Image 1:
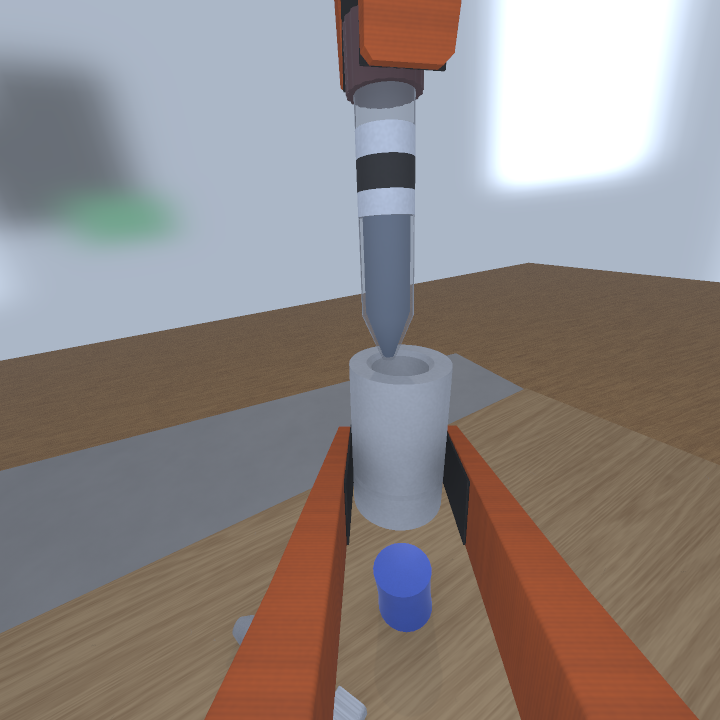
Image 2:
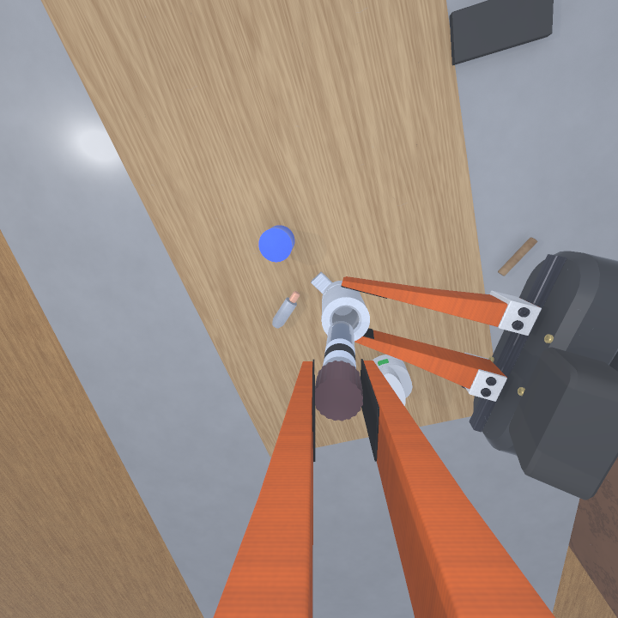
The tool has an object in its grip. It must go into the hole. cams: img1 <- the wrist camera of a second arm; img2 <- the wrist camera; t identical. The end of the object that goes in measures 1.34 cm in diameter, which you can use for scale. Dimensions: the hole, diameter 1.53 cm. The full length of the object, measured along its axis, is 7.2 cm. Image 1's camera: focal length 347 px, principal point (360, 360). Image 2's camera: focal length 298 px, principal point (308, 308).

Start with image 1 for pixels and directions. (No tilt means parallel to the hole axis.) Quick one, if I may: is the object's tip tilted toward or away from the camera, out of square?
Toward

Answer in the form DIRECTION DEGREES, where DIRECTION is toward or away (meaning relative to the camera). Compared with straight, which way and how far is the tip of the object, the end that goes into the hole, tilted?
toward 4

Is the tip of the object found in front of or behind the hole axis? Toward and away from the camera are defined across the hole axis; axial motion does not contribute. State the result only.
Behind

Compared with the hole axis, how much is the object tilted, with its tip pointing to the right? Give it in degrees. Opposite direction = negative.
+1
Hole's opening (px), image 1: (400, 361)
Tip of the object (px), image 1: (388, 358)
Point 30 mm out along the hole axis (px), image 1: (403, 243)
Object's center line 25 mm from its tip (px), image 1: (387, 263)
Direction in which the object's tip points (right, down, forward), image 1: [0.04, 0.95, 0.32]
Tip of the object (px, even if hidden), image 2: (341, 324)
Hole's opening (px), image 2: (345, 320)
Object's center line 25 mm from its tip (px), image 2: (340, 342)
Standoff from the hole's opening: 0.3 mm
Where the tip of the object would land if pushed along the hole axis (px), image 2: (341, 324)
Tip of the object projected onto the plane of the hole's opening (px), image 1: (388, 359)
